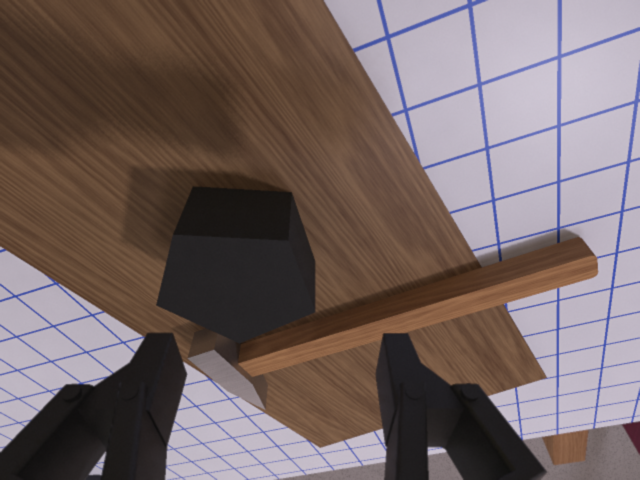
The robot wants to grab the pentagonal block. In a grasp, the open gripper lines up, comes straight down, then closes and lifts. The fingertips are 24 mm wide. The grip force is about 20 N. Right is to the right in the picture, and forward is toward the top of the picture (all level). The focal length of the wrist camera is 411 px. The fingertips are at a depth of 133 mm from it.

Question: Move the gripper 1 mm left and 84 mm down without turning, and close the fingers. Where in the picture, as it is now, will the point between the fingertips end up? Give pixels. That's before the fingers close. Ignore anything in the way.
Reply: (290, 204)

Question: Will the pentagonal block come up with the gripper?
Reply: No

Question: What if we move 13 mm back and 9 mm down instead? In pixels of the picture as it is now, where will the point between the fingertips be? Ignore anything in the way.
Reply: (284, 355)

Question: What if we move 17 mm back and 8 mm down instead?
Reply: (284, 363)
